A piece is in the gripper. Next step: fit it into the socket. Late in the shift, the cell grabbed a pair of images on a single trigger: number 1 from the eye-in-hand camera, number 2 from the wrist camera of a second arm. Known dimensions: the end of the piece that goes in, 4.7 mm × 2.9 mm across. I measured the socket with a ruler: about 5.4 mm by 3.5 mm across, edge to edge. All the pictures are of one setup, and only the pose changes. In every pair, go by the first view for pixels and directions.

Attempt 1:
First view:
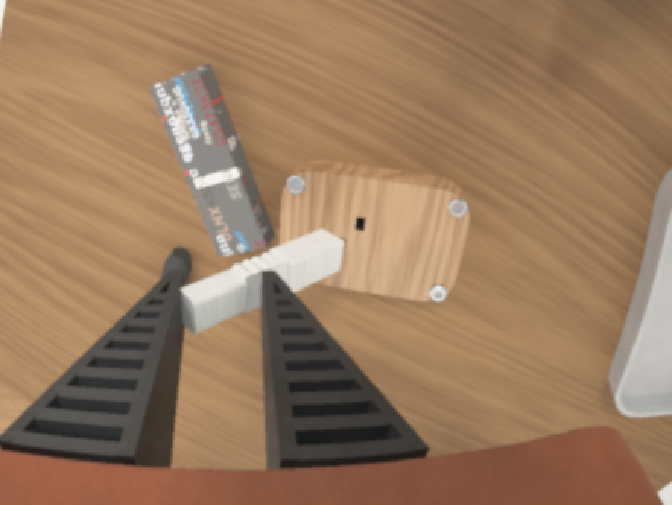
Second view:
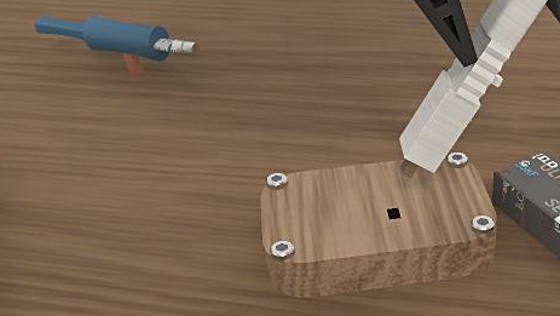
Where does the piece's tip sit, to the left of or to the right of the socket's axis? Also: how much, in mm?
4.0 mm left
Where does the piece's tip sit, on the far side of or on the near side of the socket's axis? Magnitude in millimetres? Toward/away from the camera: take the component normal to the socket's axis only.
3.3 mm to the far side
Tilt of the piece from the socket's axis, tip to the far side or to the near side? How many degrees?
5° to the near side
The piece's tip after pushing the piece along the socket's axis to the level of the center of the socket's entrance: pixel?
(347, 228)
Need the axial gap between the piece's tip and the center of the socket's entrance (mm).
11.8

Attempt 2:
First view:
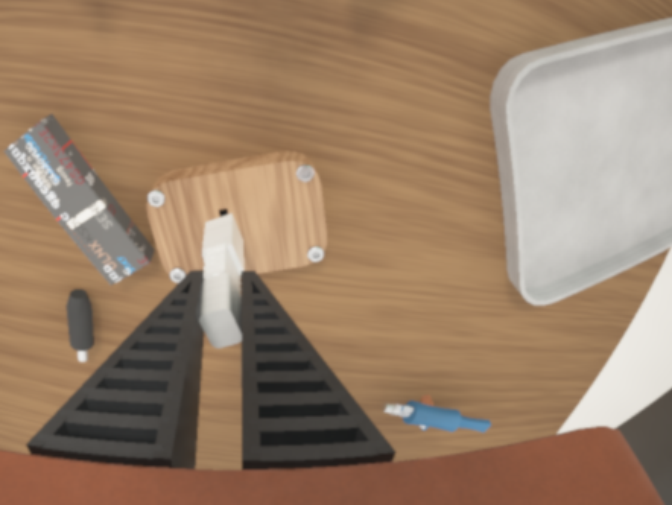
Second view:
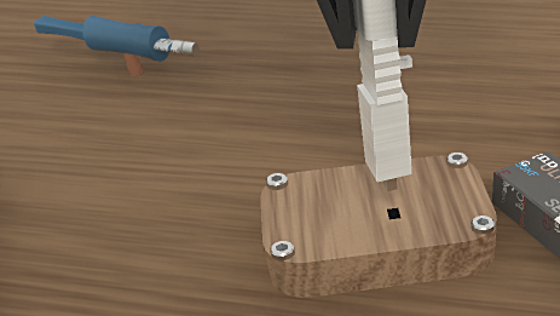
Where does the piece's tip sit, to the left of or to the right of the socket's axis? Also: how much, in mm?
0.4 mm right
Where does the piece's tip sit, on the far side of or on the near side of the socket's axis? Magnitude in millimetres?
1.2 mm to the near side
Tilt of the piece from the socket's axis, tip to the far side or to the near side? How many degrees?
0°
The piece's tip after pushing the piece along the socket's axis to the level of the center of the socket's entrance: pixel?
(225, 212)
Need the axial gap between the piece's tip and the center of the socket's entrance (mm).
10.3

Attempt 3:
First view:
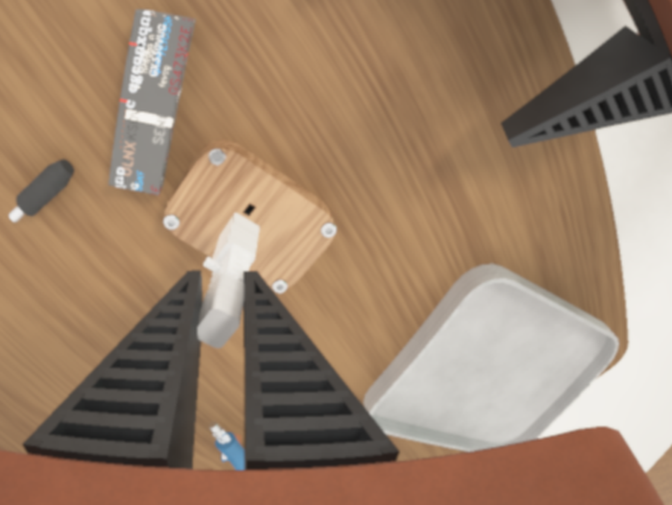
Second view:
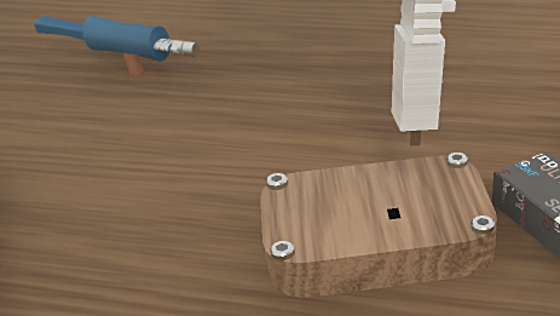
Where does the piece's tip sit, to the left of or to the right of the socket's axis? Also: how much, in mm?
3.4 mm left
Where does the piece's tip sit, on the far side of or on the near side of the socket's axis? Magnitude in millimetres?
5.8 mm to the near side
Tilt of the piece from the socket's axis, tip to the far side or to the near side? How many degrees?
1° to the far side
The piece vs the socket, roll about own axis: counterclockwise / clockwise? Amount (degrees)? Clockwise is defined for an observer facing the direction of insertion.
4° counterclockwise
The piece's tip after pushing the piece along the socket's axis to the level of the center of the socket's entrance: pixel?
(241, 197)
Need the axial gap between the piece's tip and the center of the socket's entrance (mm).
24.4

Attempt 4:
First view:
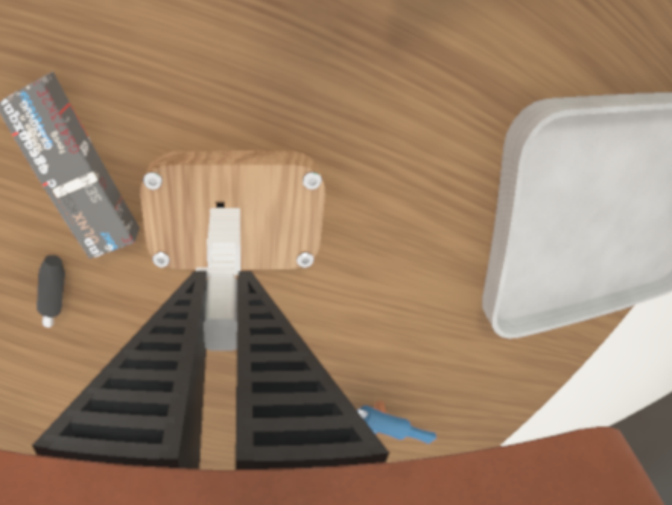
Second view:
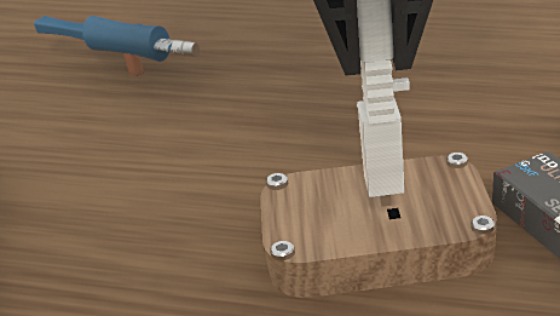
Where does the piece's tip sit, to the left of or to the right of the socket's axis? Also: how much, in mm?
2.3 mm right
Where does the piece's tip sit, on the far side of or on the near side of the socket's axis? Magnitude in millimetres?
0.6 mm to the near side
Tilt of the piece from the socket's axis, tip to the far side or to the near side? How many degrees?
0°
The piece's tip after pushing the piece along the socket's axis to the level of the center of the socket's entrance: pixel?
(226, 207)
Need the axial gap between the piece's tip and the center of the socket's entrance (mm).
4.8

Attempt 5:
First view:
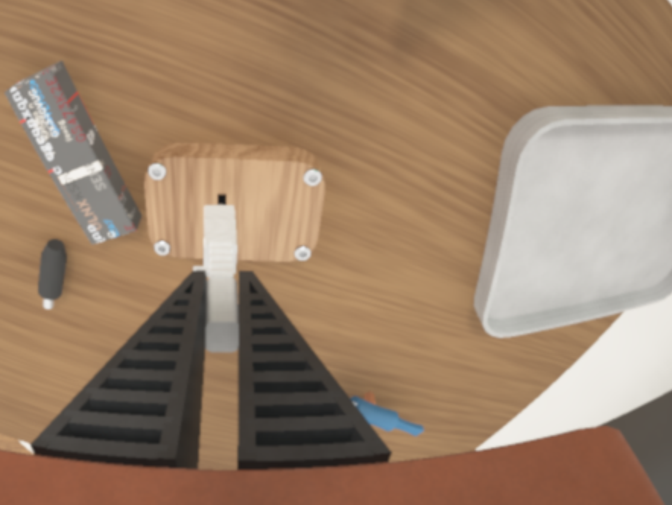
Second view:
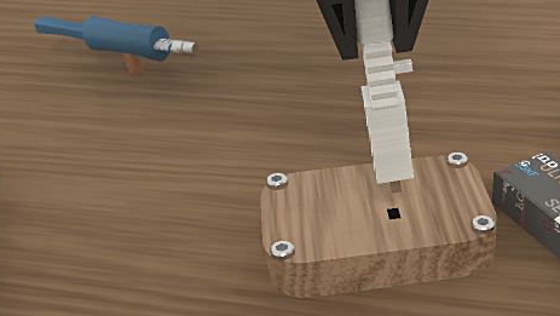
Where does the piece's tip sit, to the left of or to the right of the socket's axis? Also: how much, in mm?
0.9 mm left
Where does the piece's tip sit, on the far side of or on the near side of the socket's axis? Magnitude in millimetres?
1.8 mm to the near side
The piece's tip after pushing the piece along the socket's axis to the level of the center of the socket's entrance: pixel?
(220, 195)
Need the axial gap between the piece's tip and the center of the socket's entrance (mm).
10.0
